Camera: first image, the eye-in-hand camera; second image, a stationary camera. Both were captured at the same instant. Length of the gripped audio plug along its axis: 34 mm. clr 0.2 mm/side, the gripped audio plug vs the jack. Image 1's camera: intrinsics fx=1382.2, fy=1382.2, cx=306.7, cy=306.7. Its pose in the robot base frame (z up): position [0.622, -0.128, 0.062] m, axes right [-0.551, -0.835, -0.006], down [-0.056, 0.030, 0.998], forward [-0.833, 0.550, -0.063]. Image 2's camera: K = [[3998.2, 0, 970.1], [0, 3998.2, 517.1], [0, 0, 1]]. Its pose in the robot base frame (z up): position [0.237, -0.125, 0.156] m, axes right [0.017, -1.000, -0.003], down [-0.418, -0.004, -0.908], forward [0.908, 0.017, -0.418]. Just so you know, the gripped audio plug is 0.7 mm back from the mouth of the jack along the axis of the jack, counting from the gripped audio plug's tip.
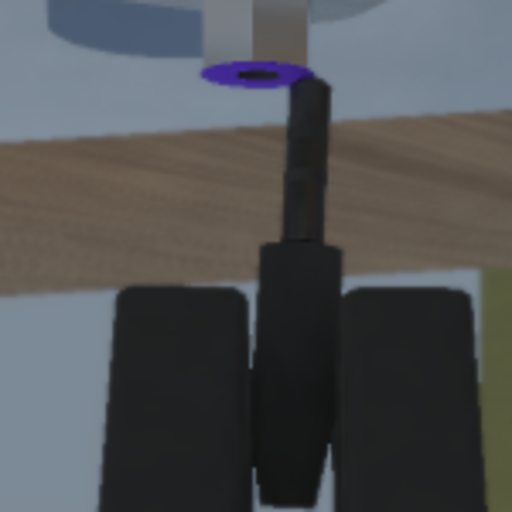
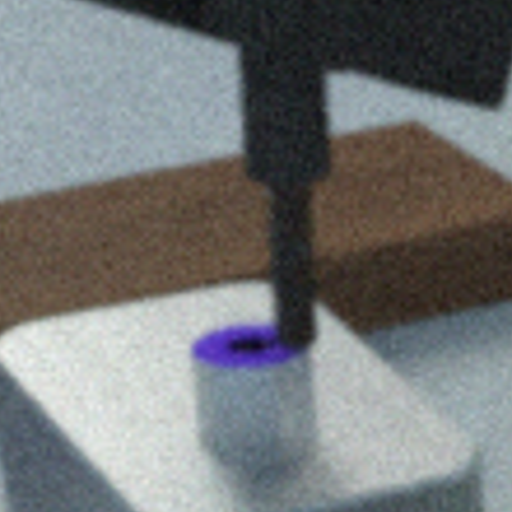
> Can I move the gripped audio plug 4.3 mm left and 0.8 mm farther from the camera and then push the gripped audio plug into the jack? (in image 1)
No. Swing the gripped audio plug's rear end 3° right and 5° farther from the camera, pivoting on its tip. Then make that move, and slide it straight in.
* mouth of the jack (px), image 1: [258, 75]
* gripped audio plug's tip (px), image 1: [311, 81]
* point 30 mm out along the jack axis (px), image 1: [255, 442]
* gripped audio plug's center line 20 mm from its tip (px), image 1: [297, 324]
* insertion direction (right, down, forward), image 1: [0.01, -1.00, 0.06]
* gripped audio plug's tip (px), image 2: [296, 346]
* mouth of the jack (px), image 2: [250, 345]
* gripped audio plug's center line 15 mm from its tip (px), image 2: [287, 161]
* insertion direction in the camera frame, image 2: [0.00, 0.91, 0.42]
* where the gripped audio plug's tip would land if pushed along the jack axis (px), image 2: [297, 354]
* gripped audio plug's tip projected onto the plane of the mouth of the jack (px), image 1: [311, 73]
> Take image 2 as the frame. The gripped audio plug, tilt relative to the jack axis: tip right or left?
left
